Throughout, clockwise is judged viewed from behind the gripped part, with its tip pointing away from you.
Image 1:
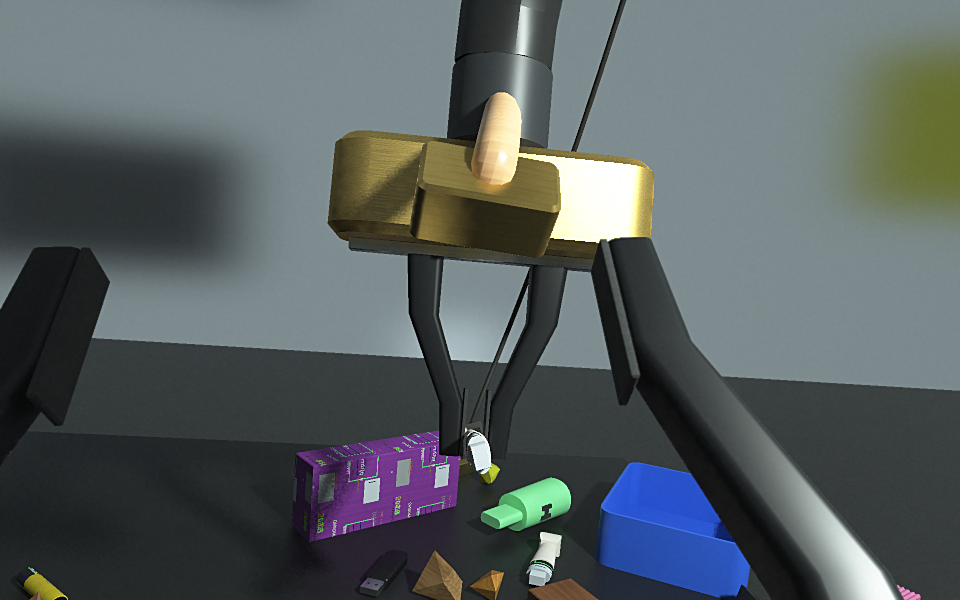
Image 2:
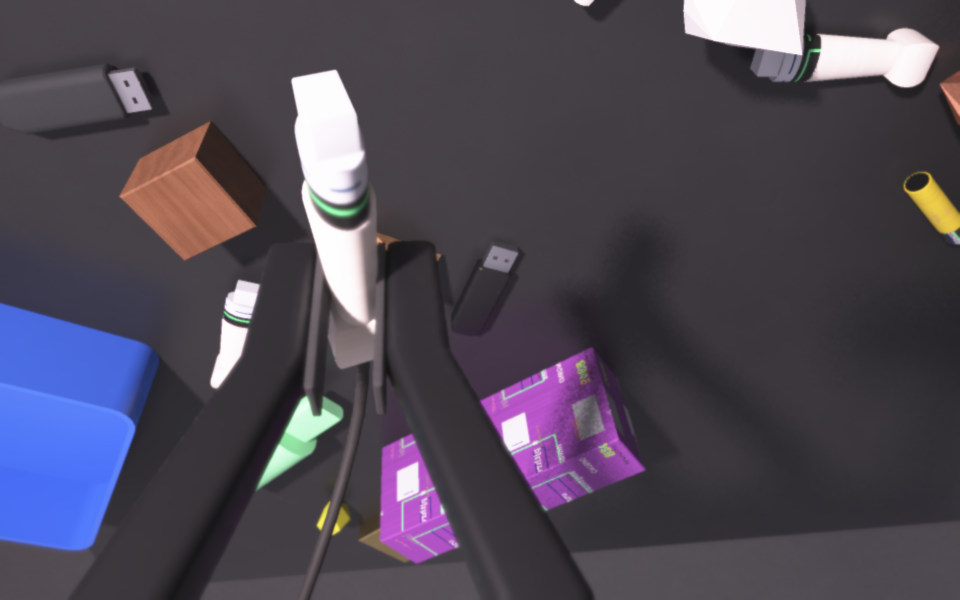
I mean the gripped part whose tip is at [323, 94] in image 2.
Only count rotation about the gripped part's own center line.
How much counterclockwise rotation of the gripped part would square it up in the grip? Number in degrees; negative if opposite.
18.1
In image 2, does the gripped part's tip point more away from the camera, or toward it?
Toward
